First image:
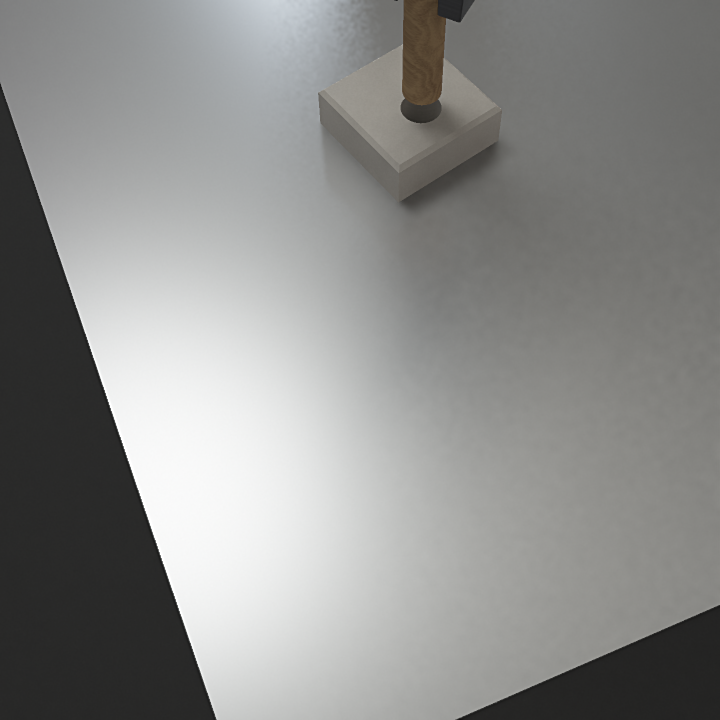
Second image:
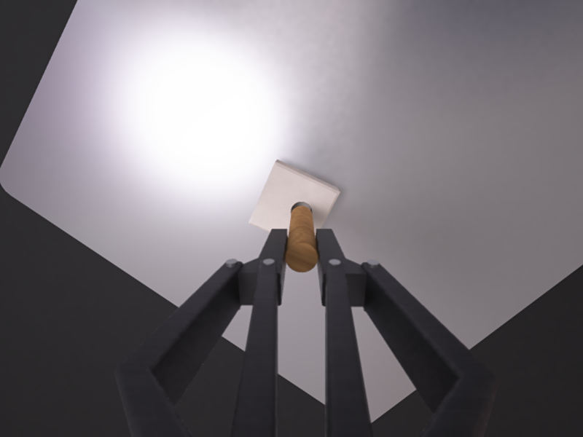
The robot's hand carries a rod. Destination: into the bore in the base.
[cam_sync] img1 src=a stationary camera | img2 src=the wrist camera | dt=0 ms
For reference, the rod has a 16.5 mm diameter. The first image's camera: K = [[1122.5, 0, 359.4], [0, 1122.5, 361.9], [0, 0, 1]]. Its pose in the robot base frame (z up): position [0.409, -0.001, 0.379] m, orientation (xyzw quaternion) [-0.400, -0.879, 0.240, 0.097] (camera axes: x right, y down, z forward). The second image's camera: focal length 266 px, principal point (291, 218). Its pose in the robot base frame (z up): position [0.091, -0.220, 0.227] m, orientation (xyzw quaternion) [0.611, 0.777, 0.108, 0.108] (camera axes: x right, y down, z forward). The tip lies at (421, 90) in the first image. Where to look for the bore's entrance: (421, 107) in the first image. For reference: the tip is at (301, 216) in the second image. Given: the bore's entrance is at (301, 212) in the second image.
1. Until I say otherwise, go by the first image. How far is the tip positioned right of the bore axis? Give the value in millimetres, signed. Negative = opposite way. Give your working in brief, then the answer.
Tip at (421, 90), bore at (421, 107)
Gap along the axis ≈ 10.6 mm
Pushed straight in, it lands at (421, 108)
Its miss has a component of 0.2 px right
Scale that way ≈ 2.37 px/mm
Offset = 0.2 / 2.37 = 0.1 mm
=> 0.1
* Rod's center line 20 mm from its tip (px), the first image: (423, 54)
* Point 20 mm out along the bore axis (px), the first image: (422, 73)
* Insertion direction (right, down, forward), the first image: [0.02, 0.50, 0.87]
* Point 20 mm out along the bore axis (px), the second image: (301, 219)
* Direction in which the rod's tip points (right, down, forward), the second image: [0.04, -0.30, 0.95]
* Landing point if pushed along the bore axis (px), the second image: (301, 212)
